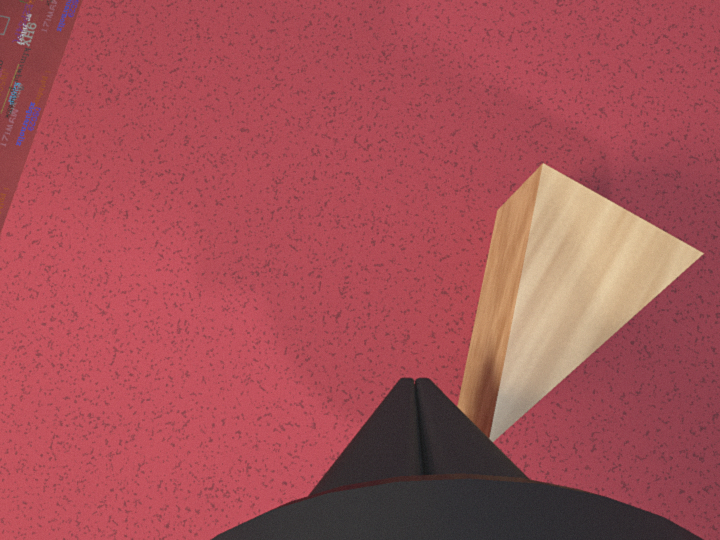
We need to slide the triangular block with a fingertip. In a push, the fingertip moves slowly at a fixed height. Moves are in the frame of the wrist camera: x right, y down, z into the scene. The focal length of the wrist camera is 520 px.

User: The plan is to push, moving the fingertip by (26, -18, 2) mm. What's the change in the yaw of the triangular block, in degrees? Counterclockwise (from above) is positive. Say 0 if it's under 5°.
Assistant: 25

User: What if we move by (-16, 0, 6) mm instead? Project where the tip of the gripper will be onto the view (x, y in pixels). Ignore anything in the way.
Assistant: (344, 392)
